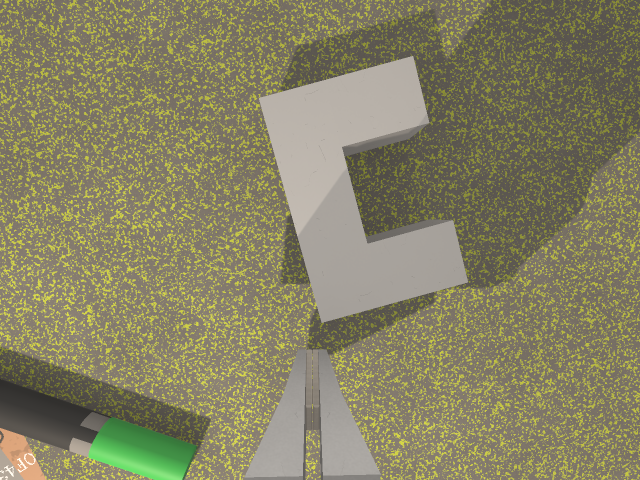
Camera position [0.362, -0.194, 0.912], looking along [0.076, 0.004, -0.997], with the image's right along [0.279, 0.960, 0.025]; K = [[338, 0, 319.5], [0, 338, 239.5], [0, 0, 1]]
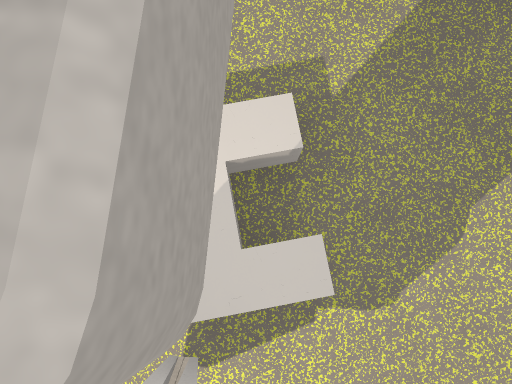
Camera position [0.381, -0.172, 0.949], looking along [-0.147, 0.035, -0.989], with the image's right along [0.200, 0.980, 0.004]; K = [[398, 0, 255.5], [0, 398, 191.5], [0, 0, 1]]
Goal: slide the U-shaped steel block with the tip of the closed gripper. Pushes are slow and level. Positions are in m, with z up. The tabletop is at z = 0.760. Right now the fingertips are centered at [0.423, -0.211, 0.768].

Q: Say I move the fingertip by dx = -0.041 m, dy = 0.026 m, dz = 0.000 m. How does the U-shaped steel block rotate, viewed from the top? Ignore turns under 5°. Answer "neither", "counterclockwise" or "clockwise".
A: neither

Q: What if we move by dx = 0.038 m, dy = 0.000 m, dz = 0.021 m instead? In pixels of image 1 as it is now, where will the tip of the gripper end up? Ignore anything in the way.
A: [339, 473]

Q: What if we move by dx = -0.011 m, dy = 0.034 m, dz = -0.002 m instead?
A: [379, 313]

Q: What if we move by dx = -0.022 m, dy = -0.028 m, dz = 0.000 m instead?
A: [235, 331]
